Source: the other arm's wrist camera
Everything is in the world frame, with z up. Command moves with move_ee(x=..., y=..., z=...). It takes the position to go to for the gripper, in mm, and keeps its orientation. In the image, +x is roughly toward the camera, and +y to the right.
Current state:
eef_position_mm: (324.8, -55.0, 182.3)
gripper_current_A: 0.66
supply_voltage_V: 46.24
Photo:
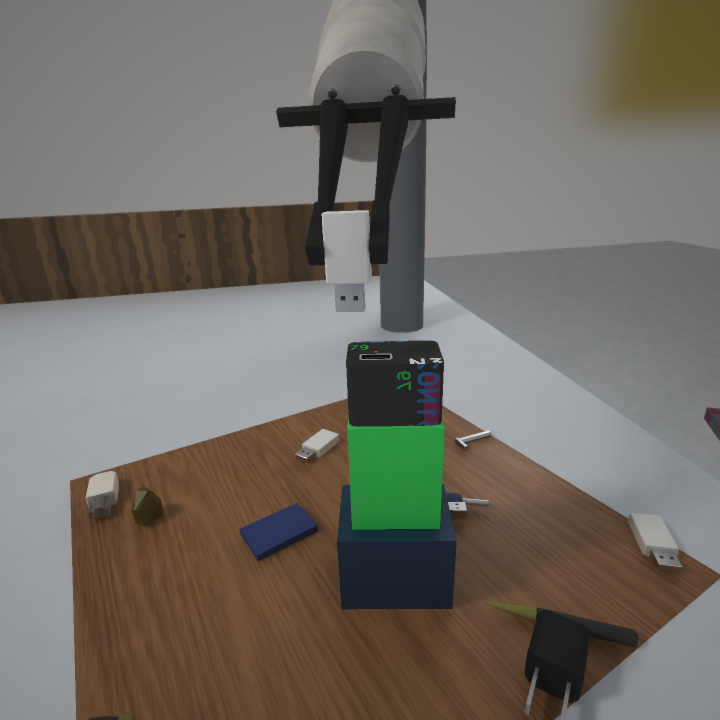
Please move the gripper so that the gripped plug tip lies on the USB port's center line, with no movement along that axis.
move_ee(x=321.0, y=-44.9, z=182.3)
